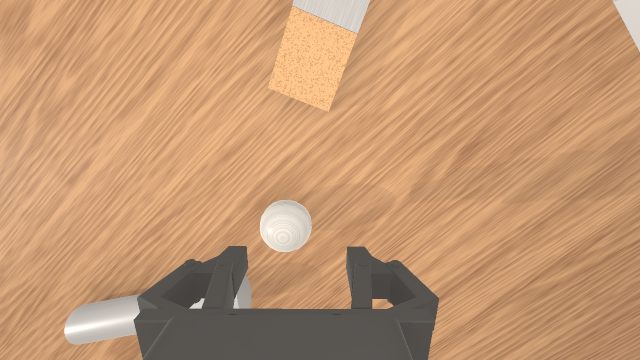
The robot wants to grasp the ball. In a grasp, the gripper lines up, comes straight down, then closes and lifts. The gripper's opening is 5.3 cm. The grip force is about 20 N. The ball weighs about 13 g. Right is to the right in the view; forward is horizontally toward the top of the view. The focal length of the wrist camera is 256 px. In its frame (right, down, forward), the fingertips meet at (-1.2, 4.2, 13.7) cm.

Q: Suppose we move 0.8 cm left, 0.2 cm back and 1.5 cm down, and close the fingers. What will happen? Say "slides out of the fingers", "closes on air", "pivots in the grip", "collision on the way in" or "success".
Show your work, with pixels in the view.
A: Open fingertips: (241, 246) and (331, 247)
Their height above the table: 3.8 cm
Way in: clear.
Between the pads: nothing. They close 0.4 cm short of it.
Answer: closes on air
